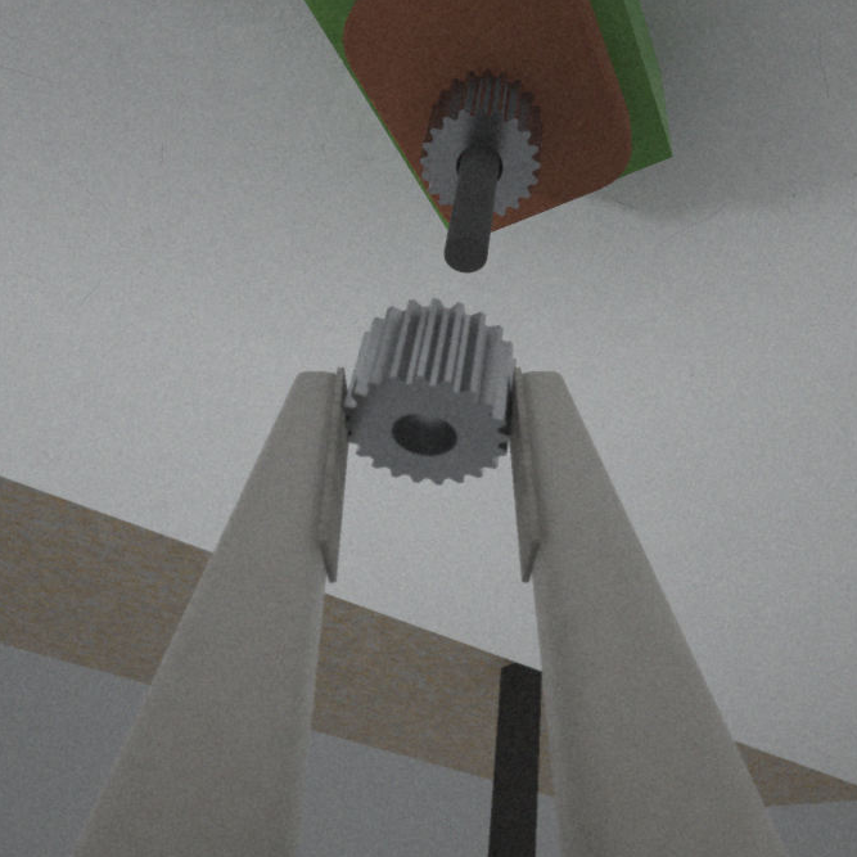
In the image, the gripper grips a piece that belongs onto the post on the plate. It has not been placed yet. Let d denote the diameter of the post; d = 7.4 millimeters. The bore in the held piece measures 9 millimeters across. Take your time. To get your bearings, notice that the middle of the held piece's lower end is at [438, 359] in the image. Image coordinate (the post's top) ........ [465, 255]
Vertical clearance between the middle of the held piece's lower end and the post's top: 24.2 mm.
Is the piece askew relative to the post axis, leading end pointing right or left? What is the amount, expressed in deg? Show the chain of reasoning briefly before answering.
Leading end at [438, 359]
10 mm back along its center line: [428, 410]
If it were straight, that would be at [429, 411]
The difference has a component of 0.7 px left
At about 7.19 px/mm, that's 0.7 / 7.19 = 0.1 mm
Its back end leans asin(0.1 / 10) = 1° that way, so its leading end points right
Final answer: right, 1°
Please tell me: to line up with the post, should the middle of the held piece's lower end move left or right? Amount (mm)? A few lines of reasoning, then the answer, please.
Leading end at [438, 359], post at [465, 255]
Gap along the axis ≈ 24.2 mm
Pushed straight on, it lands at [456, 255]
Its miss has a component of 9.3 px left
Scale that way ≈ 5.94 px/mm
Offset = 9.3 / 5.94 = 1.6 mm
Final answer: right, 1.6 mm
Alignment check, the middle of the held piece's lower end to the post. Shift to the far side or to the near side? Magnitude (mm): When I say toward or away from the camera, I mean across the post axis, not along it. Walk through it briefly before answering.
Leading end at [438, 359], post at [465, 255]
Gap along the axis ≈ 24.2 mm
Pushed straight on, it lands at [456, 255]
Its miss has a component of 1.9 px to the far side
Scale that way ≈ 4.85 px/mm
Offset = 1.9 / 4.85 = 0.4 mm
Final answer: near side, 0.4 mm
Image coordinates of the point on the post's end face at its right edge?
[487, 258]
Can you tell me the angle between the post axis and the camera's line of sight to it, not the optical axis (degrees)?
38°
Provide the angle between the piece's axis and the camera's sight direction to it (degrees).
45°
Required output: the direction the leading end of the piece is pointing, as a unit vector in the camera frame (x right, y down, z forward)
[0.14, -0.78, 0.60]
